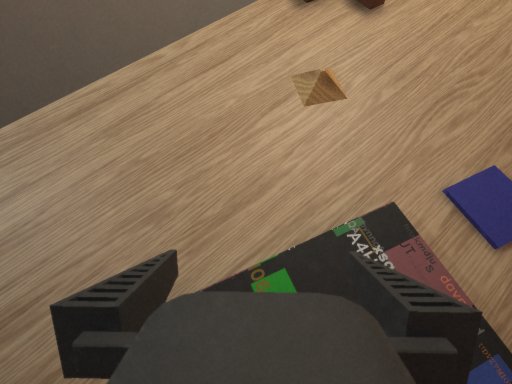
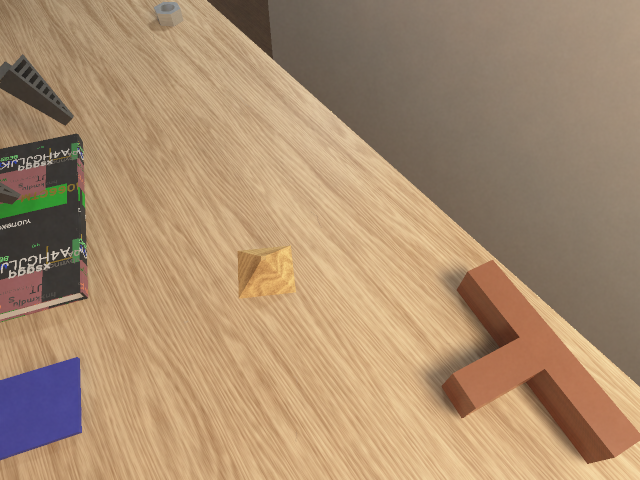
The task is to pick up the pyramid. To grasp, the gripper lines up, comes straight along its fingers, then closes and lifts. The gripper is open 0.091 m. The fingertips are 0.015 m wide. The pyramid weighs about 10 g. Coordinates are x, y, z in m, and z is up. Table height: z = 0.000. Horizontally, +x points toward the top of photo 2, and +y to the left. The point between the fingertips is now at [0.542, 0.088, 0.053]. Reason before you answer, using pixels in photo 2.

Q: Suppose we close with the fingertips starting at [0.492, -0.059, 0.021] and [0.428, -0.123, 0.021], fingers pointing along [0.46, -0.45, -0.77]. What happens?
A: Open fingertips: [215, 227] and [288, 295]
Their height above the table: 0.021 m
Way in: clear.
Between the pads: nothing. They close 0.003 m short of it.
Answer: The fingers miss it, and close on air.
